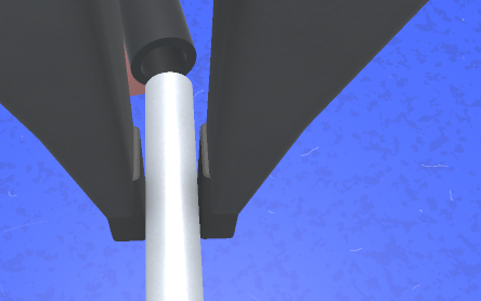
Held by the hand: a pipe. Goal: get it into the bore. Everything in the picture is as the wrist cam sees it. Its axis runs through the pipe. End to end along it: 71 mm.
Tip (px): (168, 88)
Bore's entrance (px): (163, 63)
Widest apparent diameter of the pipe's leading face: 47 px
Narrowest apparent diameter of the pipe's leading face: 32 px
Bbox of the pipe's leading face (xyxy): [145, 72, 192, 104]
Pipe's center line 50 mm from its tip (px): (172, 239)
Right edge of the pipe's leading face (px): (192, 85)
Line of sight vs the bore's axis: 48.9 deg
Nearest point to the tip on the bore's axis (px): (173, 98)
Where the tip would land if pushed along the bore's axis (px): (158, 52)

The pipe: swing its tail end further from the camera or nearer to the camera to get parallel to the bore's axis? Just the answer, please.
Further

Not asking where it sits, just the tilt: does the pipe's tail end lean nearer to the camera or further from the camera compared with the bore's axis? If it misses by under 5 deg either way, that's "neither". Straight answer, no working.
neither

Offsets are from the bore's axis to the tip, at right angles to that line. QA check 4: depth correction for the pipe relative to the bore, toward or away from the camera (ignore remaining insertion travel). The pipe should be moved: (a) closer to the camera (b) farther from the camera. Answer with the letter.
b

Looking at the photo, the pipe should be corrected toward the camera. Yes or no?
No

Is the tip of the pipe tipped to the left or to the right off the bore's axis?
Right

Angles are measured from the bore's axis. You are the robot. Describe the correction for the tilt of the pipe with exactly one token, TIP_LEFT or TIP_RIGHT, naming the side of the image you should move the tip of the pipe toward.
TIP_LEFT

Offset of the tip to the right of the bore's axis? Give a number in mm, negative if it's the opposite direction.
-0.6

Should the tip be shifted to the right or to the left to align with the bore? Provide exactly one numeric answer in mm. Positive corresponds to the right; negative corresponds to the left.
0.6
